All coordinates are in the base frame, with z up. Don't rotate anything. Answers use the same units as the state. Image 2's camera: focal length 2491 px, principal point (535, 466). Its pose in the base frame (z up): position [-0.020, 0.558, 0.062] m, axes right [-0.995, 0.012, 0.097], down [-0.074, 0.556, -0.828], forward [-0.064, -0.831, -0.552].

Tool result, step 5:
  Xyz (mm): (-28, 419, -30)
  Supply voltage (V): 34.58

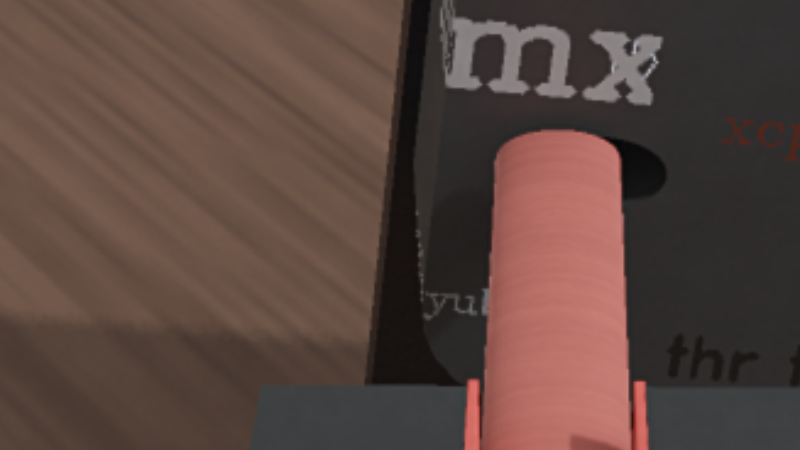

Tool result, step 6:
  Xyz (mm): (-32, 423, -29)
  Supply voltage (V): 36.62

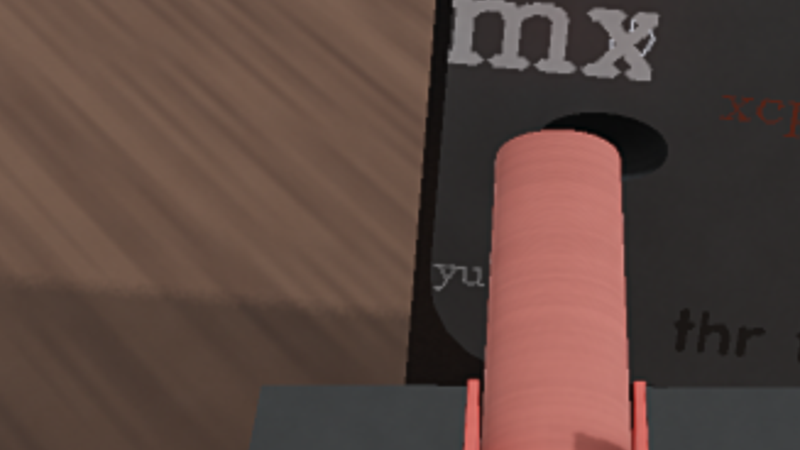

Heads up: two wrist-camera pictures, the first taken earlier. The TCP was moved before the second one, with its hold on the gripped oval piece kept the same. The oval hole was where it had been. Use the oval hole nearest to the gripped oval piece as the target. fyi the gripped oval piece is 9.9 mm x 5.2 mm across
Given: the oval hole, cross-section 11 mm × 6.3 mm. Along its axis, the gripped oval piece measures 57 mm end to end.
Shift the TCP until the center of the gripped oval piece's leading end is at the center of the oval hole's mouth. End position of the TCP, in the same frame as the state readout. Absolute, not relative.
(-36, 417, -31)
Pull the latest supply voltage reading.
36.62 V
